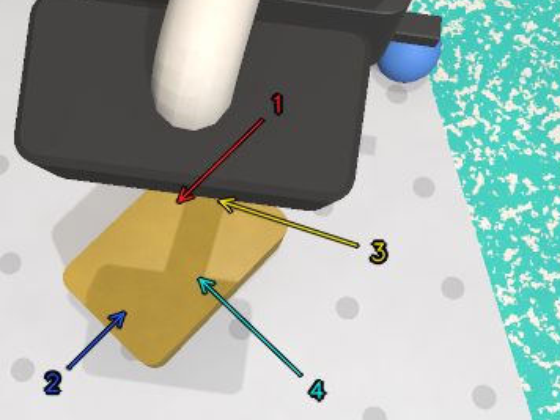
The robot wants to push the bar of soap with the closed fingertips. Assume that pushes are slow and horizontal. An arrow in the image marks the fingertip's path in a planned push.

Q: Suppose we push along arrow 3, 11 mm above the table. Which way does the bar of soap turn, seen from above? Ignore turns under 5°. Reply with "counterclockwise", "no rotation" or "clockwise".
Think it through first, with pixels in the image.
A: The push goes from (356, 245) to (220, 201).
In the image, it goes mostly left.
The center of mass is at (177, 256).
The push's line passes above the center of mass.
Pushing left, above the center of mass, turns it counterclockwise.
Answer: counterclockwise
